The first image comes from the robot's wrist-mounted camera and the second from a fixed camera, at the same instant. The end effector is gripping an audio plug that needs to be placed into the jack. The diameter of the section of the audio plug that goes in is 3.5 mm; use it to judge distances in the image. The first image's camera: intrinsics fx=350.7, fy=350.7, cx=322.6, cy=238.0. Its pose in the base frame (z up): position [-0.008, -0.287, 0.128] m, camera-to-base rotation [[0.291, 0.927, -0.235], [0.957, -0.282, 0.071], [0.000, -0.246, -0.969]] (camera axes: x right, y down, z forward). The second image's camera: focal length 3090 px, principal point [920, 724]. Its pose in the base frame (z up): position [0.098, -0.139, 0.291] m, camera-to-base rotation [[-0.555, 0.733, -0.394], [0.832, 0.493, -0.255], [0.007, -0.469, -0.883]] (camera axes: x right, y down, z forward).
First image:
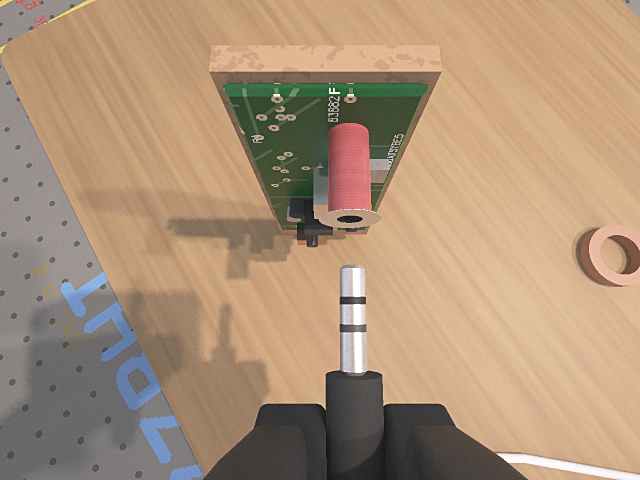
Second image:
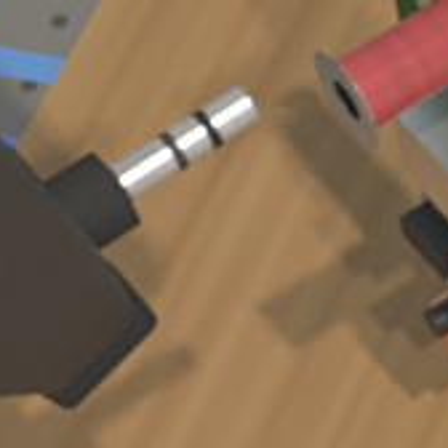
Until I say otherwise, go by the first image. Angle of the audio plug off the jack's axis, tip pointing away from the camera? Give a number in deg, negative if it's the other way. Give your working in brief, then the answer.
Tip at [352, 265]
20 mm back along its center line: [354, 425]
If it were straight, that would be at [355, 427]
The difference has a component of 2.3 px away from the camera
At about 2.22 px/mm, that's 2.3 / 2.22 = 1.0 mm
Its tail end leans asin(1.0 / 20) = 3° that way, so its tip points towards the camera
Answer: -3
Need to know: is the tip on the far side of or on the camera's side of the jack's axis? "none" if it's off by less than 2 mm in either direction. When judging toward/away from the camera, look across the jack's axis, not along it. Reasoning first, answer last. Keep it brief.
The first image: tip at [352, 265], jack at [349, 219]
The second image: tip at [251, 101], jack at [346, 100]
Let g be the gap along the axis, d the offset away from the first image's camera, and s the offset to the right in the first image
s ≈ 0.2 mm
In the first image it looks 6.3 mm out along the axis: 0.95 g + 0.3 d = 6.3
In the second image it looks -4.0 mm across the axis (down is positive): 0.68 d + 0.74 s = -4.0
Solving: g = 8.6 mm, d = -6.1 mm
Answer: camera's side
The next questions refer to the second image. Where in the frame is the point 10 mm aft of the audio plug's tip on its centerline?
[155, 163]
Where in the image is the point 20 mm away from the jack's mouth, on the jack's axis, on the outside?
[156, 214]
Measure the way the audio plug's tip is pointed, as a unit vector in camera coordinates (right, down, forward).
[0.77, -0.58, 0.26]
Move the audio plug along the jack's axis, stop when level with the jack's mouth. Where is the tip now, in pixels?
[333, 52]
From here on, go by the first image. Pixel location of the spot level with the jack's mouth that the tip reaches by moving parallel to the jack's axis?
[350, 206]
